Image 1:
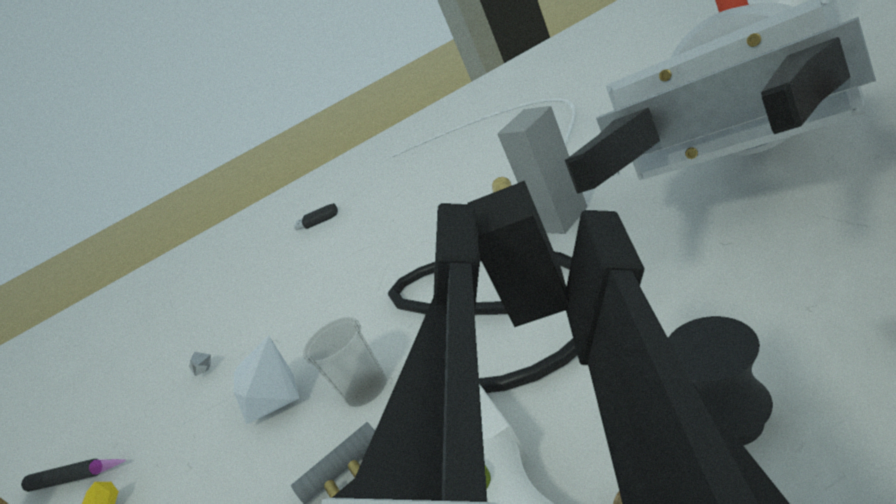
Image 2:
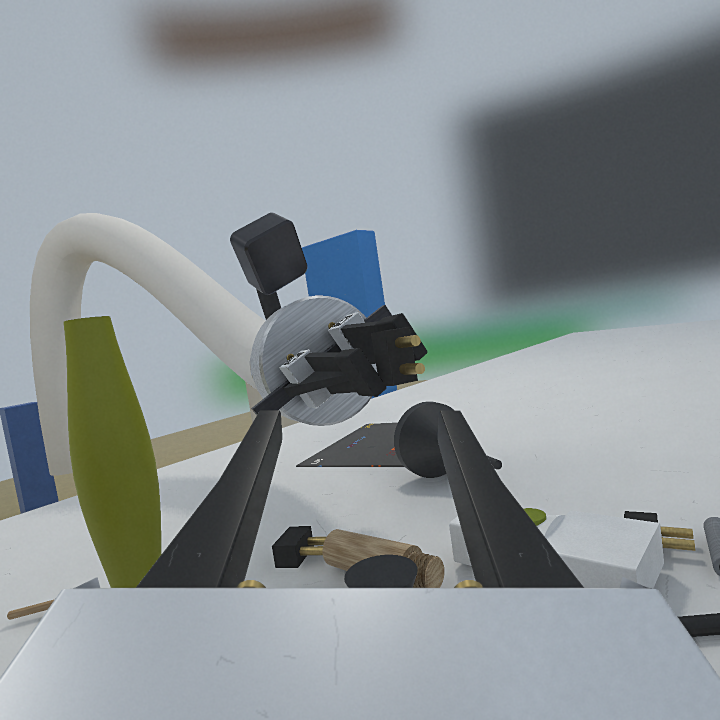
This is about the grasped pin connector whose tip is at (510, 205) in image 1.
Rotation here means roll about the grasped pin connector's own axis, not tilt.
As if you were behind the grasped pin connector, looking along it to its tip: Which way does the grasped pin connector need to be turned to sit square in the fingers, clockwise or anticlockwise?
Clockwise
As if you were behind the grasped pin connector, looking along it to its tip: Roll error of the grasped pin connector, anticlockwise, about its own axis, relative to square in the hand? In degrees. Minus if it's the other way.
+27
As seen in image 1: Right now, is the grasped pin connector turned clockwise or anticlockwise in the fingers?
Anticlockwise
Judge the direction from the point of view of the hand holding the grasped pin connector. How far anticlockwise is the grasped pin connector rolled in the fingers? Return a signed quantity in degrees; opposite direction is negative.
+27
